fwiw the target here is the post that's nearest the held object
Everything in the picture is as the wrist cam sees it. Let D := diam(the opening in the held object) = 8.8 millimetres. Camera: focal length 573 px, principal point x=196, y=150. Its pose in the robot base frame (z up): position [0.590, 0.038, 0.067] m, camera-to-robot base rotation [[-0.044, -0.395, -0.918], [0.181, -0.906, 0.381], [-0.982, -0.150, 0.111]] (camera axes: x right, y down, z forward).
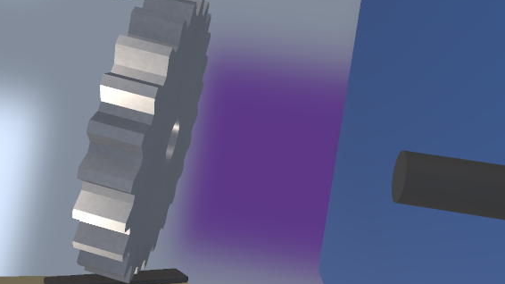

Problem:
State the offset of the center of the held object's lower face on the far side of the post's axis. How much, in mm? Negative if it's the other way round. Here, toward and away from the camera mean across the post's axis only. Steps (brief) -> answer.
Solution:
Leading end at x=172, y=142, post at x=398, y=176
Gap along the axis ≈ 38.6 mm
Pushed straight on, it lands at x=387, y=175
Its miss has a component of 11.2 px farther from the camera
Scale that way ≈ 1.38 px/mm
Offset = 11.2 / 1.38 = 8.1 mm
=> +8.1

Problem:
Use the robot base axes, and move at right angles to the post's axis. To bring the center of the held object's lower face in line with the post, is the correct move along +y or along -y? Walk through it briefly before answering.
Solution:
Move down in the image ≈ 0.0 mm, along [-0.39, -0.92, 0.00]
Move farther from the camera ≈ -8.1 mm, along [-0.92, 0.39, 0.00]
y: 0.0 × -0.92 + -8.1 × 0.39 = -3.2 mm
=> -y

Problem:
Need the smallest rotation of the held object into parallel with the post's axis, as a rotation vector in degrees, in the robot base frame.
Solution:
[6, -2, 0]

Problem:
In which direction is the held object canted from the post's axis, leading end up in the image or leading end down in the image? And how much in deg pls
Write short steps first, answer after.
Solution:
Leading end at x=172, y=142
10 mm back along its center line: x=120, y=128
If it were straight, that would be at x=119, y=134
The difference has a component of 5.9 px up in the image
At about 5.42 px/mm, that's 5.9 / 5.42 = 1.1 mm
Its back end leans asin(1.1 / 10) = 6° that way, so its leading end points down in the image
=> Down, 6 deg

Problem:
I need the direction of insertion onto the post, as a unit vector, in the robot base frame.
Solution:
[0.00, 0.00, -1.00]

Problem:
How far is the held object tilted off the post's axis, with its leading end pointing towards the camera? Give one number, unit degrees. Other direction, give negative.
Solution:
0
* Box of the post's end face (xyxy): [391, 150, 406, 202]
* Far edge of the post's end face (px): x=392, y=175
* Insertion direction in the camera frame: [0.98, 0.15, -0.11]
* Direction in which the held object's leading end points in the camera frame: [0.96, 0.26, -0.11]
